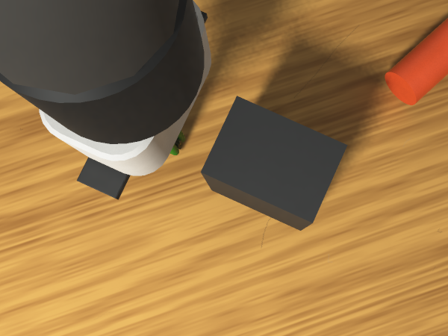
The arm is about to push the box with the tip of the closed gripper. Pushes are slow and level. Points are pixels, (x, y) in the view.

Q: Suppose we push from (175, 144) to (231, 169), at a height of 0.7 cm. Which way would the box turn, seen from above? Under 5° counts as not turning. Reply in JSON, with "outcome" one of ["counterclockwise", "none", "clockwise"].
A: {"outcome": "none"}
